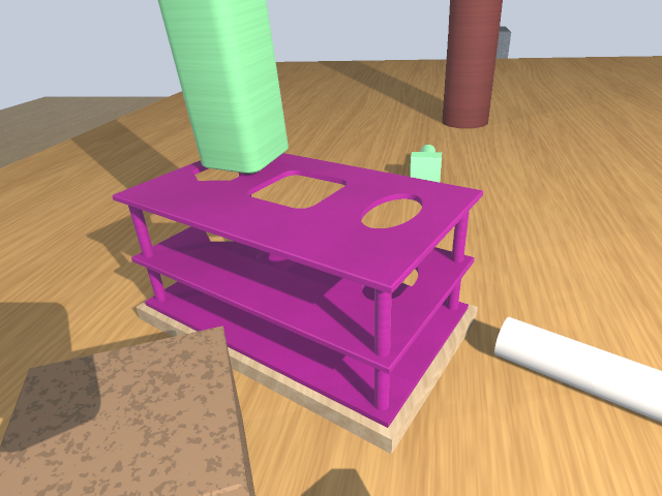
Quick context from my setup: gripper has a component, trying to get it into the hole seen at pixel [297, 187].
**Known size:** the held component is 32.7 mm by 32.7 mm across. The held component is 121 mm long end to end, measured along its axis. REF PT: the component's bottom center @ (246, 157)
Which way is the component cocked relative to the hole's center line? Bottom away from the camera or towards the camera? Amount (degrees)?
4 deg away
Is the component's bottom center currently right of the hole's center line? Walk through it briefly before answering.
Bottom at (246, 157), hole at (297, 187)
Gap along the axis ≈ 3.5 mm
Pushed straight in, it lands at (247, 164)
Its miss has a component of 47.1 px left
Scale that way ≈ 2.26 px/mm
Offset = 47.1 / 2.26 = 20.8 mm
Answer: no
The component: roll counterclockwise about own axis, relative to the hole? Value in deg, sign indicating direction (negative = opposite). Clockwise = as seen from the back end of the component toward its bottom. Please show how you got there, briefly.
Across its bottom, its midline runs from (220, 153) to (273, 160)
Matched to the hole, that would run from (223, 152) to (270, 162)
So it's rolled about 8° counterclockwise
Answer: +8
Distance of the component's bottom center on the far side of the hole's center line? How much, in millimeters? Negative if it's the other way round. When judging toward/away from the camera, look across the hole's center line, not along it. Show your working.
Bottom at (246, 157), hole at (297, 187)
Gap along the axis ≈ 3.5 mm
Pushed straight in, it lands at (247, 164)
Its miss has a component of 28.2 px away from the camera
Scale that way ≈ 0.8 px/mm
Offset = 28.2 / 0.8 = 35.2 mm
Answer: +35.2
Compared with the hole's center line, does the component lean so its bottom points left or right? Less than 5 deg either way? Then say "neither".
neither
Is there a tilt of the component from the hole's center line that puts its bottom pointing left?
no
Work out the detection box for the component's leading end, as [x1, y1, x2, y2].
[199, 142, 290, 174]
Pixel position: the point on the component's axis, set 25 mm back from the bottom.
(235, 104)
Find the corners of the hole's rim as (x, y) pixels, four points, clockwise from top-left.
(241, 194), (291, 168), (352, 181), (305, 211)
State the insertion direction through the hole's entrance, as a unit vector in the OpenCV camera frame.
[0.05, 0.86, 0.50]
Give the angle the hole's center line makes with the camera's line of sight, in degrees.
68
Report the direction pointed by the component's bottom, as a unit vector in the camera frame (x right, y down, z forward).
[0.09, 0.82, 0.56]
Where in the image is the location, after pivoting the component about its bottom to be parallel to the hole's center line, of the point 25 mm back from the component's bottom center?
(238, 102)
